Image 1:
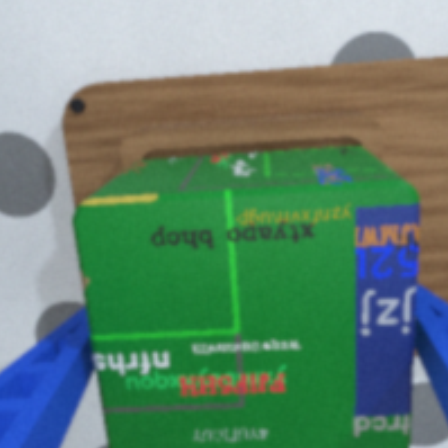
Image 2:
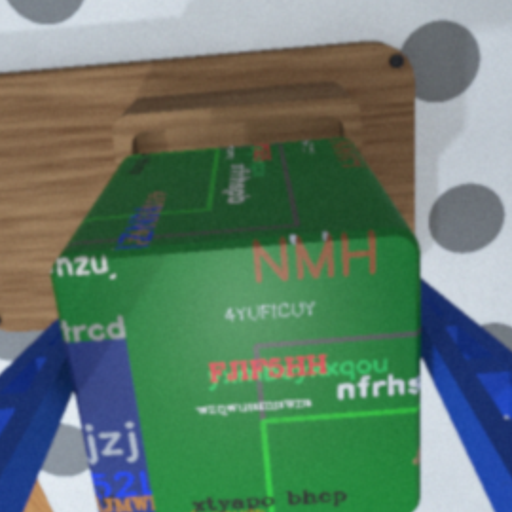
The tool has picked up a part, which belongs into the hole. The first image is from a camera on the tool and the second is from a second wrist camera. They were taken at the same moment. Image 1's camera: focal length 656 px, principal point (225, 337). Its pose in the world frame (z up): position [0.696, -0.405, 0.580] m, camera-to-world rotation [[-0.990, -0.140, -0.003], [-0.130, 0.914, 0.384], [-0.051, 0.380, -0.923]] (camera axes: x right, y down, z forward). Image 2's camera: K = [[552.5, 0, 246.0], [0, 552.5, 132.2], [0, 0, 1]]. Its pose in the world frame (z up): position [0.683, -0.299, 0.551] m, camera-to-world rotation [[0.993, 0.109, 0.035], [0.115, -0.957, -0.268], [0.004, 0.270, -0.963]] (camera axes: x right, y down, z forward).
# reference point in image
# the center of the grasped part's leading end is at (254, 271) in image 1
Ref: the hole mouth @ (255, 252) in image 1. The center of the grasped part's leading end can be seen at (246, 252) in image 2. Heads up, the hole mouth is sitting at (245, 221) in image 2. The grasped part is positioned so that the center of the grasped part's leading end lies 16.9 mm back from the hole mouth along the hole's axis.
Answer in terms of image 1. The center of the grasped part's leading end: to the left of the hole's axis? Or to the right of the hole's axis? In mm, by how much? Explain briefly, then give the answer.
Leading end at (254, 271), hole at (255, 252)
Gap along the axis ≈ 16.9 mm
Pushed straight in, it lands at (254, 252)
Its miss has a component of 1.2 px to the left
Scale that way ≈ 3.9 px/mm
Offset = 1.2 / 3.9 = 0.3 mm
Answer: 0.3 mm left
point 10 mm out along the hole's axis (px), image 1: (255, 263)
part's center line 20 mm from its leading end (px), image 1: (253, 299)
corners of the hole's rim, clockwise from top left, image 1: (138, 150), (364, 135), (362, 345), (162, 354)
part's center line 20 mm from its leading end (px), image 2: (247, 300)
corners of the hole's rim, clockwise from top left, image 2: (128, 132), (343, 113), (351, 303), (156, 318)
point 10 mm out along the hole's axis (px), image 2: (245, 238)
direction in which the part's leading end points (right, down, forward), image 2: [0.00, -0.27, 0.96]
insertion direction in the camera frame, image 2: [0.00, -0.27, 0.96]
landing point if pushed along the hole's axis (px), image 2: (246, 222)
